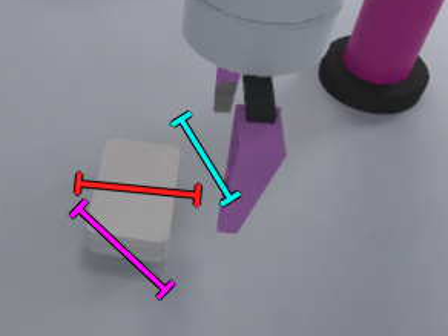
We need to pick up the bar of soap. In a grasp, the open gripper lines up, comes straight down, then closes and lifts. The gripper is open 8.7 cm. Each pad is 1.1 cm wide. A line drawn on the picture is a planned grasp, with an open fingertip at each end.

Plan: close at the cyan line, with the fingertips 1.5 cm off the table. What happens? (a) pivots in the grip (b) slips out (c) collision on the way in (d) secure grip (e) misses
e
